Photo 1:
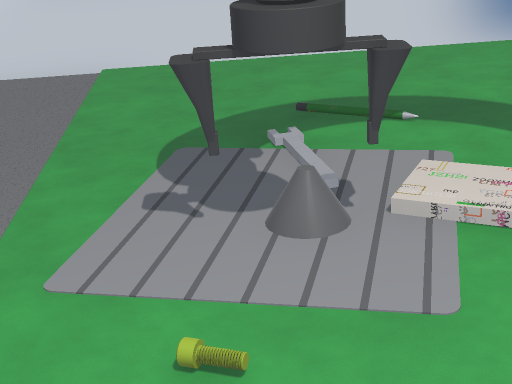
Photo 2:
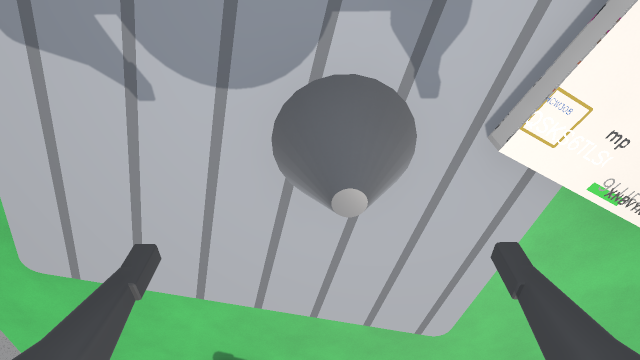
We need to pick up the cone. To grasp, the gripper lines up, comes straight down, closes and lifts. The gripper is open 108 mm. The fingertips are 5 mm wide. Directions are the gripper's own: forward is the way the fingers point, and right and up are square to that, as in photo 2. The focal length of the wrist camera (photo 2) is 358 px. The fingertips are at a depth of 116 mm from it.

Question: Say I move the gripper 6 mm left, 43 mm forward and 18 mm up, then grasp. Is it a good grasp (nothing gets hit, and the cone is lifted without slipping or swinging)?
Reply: No.

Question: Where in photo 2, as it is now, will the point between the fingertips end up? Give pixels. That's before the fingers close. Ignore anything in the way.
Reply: (310, 138)
